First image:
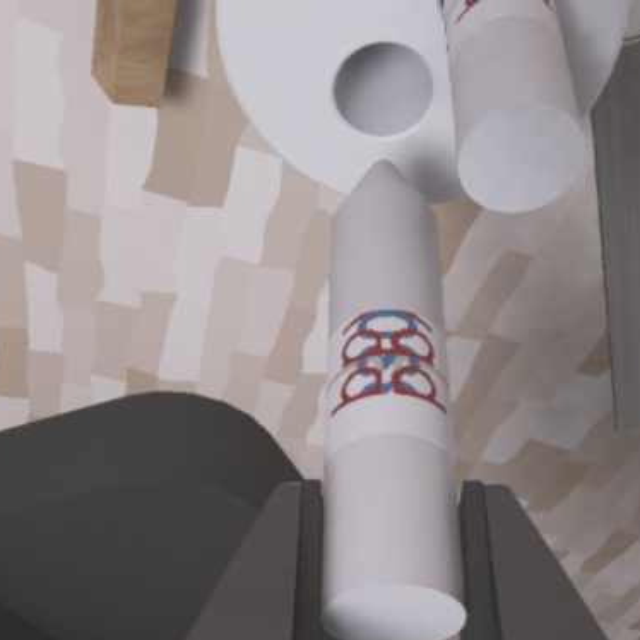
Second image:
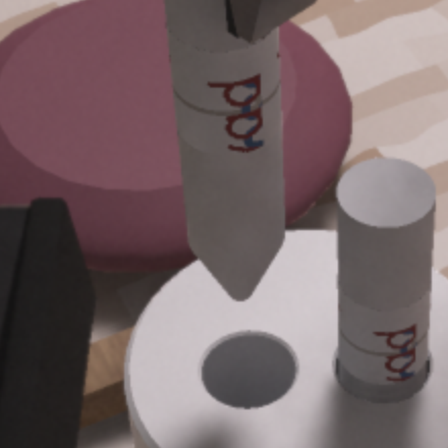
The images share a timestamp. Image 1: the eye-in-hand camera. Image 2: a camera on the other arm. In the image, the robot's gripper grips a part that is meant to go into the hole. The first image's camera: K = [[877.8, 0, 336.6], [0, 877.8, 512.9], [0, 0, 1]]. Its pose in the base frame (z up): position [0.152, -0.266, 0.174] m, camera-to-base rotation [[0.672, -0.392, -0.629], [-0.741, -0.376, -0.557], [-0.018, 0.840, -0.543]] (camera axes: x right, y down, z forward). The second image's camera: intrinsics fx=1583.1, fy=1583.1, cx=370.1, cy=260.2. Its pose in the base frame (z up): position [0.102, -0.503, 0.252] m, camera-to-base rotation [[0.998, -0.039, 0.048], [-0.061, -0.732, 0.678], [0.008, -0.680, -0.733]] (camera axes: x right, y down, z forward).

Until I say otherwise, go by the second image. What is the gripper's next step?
It's lined up and straight, so guide it straight in.

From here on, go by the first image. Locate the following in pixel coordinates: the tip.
(383, 170)

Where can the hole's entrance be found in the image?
(383, 93)

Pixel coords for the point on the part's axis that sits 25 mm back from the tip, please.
(385, 281)

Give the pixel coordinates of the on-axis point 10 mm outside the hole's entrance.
(384, 129)

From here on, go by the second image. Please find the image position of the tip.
(240, 292)

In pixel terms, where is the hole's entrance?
(248, 369)

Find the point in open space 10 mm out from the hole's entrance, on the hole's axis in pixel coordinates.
(245, 332)

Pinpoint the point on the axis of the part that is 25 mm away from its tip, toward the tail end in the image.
(233, 184)

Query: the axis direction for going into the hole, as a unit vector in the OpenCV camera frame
[-0.01, 0.68, 0.73]

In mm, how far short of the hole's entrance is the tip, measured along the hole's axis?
20.1 mm

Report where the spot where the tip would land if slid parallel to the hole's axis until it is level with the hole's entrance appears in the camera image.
(246, 368)

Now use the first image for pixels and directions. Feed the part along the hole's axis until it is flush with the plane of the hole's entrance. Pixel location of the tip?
(381, 95)

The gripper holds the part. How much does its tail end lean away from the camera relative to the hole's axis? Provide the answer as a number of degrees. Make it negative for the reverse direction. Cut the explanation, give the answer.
0
